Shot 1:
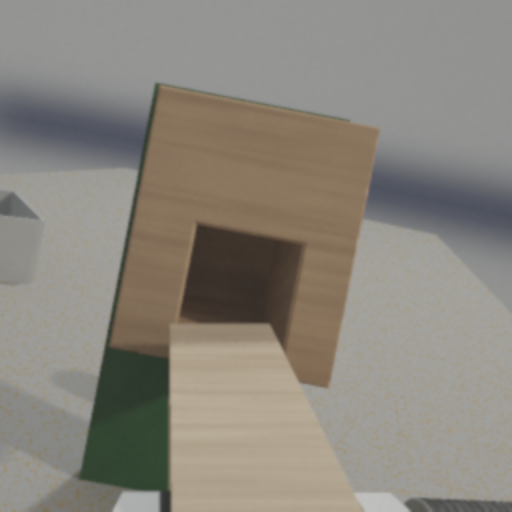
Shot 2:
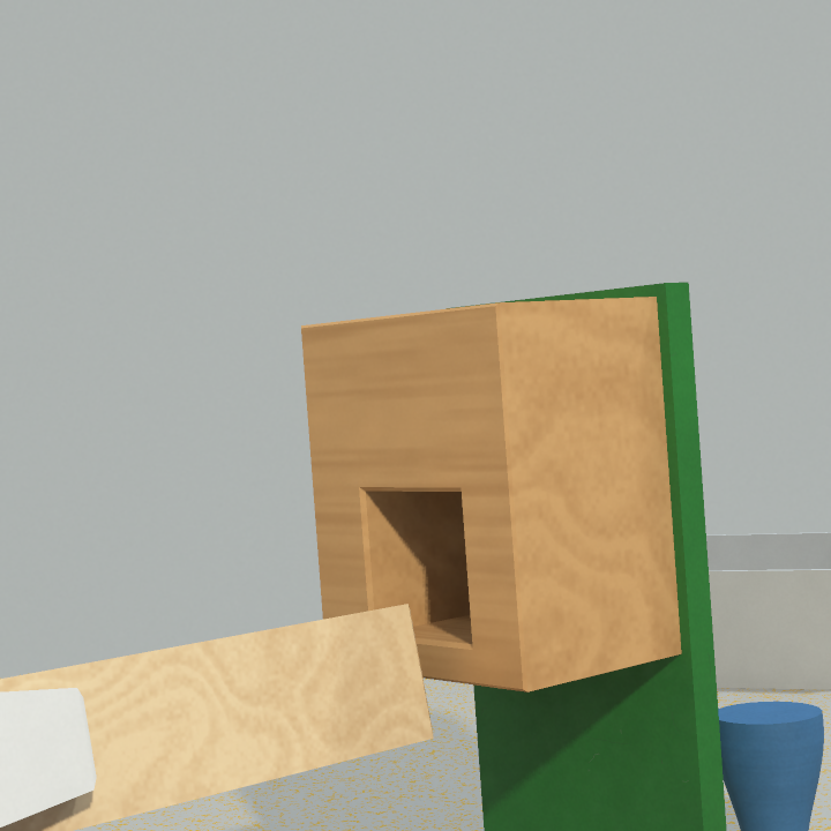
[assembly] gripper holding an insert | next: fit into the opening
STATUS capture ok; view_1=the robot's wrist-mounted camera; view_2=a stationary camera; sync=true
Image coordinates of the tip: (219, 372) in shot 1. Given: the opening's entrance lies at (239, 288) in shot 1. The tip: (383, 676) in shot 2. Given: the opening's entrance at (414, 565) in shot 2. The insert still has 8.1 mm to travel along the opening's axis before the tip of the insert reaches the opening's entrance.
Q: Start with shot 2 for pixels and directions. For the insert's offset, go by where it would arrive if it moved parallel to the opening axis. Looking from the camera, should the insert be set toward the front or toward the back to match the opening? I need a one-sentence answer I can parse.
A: It should be set toward the front.
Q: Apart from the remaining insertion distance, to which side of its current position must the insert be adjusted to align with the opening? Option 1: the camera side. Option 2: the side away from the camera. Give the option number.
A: 1
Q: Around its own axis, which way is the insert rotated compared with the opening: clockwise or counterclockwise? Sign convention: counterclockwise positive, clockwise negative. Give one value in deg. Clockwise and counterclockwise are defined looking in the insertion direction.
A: 10.3
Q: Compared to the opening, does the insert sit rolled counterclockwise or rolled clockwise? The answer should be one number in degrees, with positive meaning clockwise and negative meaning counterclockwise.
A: -10.3
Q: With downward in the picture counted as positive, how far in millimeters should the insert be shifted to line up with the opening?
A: -20.4 mm
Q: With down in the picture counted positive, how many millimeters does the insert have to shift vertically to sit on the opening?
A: -20.4 mm
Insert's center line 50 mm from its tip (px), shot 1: (237, 463)
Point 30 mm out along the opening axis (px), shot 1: (252, 318)
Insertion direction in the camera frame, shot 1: [-0.01, -0.01, 1.00]
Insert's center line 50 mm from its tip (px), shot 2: (171, 722)
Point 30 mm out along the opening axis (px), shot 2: (294, 586)
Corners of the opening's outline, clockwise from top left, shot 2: (362, 491), (458, 492), (469, 645), (372, 634)
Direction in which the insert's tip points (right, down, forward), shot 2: [0.76, -0.07, 0.65]
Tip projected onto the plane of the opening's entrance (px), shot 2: (414, 669)
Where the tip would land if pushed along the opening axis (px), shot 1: (217, 361)
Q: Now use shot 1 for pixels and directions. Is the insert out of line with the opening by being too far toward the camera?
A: No
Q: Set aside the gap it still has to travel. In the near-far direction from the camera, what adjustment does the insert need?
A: Move it nearer the camera.
